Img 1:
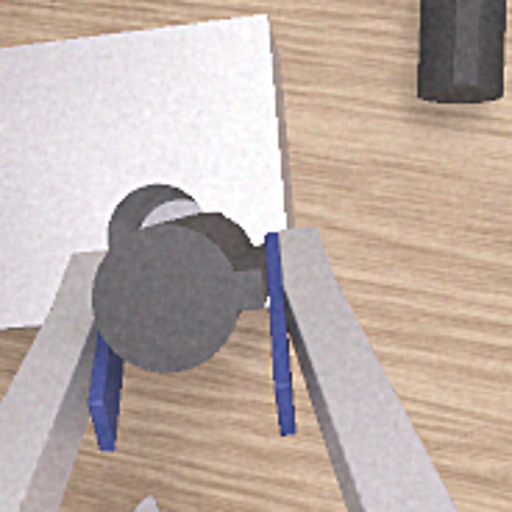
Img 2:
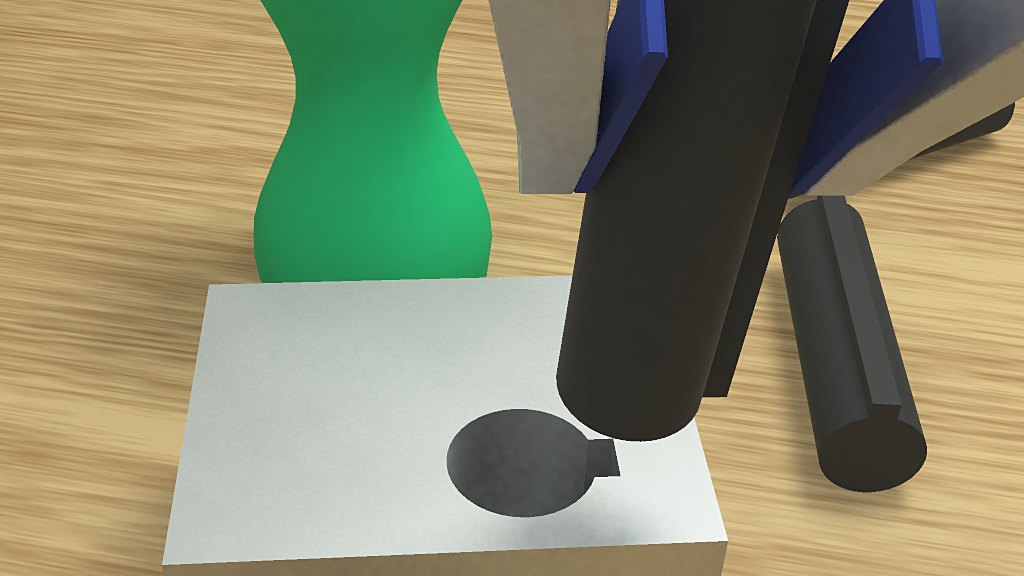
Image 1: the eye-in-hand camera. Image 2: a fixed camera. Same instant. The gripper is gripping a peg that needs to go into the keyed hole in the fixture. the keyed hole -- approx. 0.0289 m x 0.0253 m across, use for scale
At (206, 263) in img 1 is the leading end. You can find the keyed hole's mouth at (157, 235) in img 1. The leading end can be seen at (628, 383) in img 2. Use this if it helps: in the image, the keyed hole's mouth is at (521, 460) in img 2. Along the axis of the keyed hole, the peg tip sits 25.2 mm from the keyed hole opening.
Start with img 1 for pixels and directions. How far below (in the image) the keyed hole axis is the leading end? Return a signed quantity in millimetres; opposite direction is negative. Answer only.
8.1

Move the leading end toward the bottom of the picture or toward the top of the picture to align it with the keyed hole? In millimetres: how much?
up, 8.1 mm

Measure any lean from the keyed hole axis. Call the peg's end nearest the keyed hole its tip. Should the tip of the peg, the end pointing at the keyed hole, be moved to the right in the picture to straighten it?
Yes

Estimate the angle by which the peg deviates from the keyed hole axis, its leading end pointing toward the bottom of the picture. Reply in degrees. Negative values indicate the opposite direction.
-7

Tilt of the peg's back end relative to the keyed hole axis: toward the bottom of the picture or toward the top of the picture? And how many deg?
down, 7 degrees

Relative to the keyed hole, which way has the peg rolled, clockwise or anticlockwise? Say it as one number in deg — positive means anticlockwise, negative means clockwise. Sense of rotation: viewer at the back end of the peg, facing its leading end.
1
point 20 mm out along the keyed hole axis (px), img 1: (141, 229)
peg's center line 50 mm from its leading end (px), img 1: (184, 282)
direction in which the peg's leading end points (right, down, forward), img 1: [0.12, -0.07, 0.99]
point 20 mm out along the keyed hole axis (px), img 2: (525, 371)
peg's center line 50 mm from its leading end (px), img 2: (688, 120)
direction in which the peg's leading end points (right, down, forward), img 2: [-0.08, 0.71, 0.70]
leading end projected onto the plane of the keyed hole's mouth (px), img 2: (615, 498)
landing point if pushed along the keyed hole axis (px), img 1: (220, 268)
